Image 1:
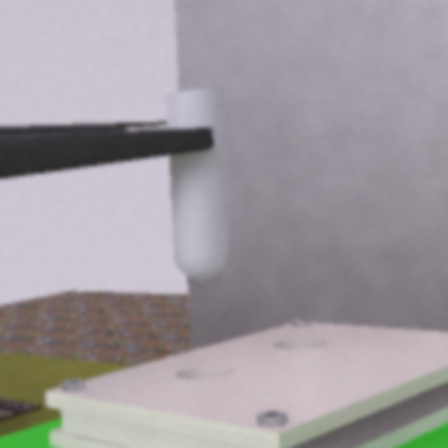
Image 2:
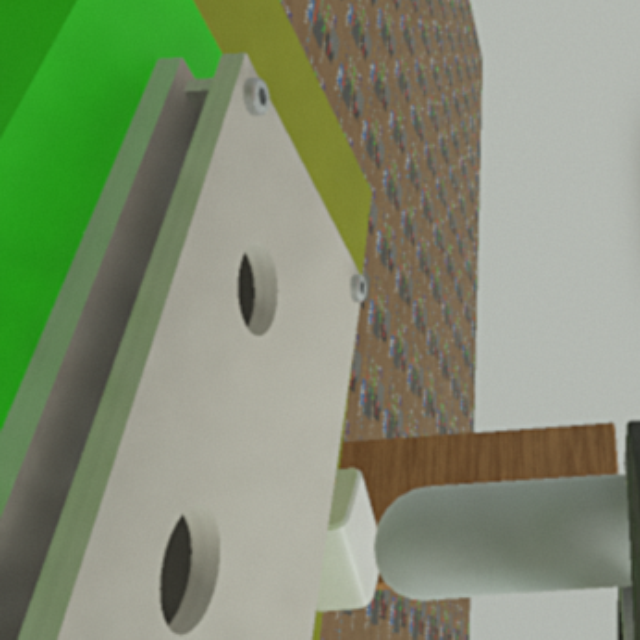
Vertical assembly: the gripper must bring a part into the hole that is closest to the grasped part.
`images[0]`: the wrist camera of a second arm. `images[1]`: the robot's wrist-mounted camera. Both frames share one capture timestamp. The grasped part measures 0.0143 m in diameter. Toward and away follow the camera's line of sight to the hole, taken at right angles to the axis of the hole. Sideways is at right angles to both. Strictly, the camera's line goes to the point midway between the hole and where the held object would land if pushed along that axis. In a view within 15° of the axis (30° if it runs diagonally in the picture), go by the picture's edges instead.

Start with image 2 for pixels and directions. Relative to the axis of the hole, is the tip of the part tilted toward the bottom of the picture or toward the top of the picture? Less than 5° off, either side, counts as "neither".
neither
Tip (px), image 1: (201, 278)
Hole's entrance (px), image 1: (205, 373)
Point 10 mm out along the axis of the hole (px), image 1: (203, 337)
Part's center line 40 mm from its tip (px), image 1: (195, 121)
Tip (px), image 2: (376, 545)
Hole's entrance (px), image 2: (192, 567)
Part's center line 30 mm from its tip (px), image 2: (592, 530)
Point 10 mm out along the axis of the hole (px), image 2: (264, 562)
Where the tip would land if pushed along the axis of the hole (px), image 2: (192, 558)
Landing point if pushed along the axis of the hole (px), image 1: (205, 372)

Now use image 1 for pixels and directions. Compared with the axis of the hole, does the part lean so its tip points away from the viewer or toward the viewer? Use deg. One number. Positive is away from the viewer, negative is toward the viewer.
0

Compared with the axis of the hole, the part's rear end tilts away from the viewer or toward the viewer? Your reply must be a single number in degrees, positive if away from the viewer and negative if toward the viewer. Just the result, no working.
0
